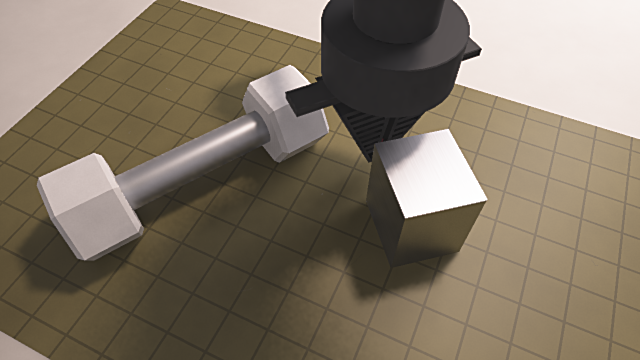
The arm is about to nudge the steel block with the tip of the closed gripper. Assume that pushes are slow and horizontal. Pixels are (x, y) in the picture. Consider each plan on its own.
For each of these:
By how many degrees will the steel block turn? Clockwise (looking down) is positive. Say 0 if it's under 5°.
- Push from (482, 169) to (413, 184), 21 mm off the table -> -37
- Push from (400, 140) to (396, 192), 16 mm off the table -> -11
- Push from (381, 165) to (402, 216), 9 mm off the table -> -11
